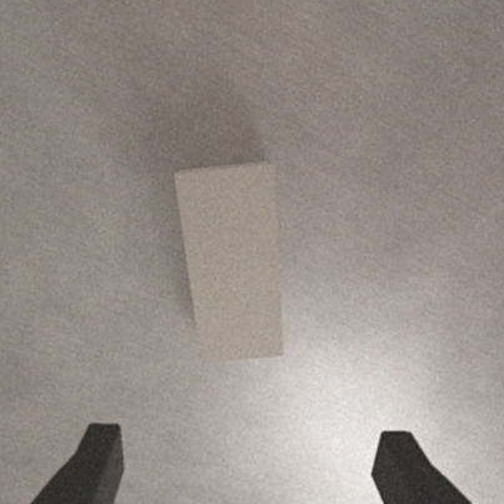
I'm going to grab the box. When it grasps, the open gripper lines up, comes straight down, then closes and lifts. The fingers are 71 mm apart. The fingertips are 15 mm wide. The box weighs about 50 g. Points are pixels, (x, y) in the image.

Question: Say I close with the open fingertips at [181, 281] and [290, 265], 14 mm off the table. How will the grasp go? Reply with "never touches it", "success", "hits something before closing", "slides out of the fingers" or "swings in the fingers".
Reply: success
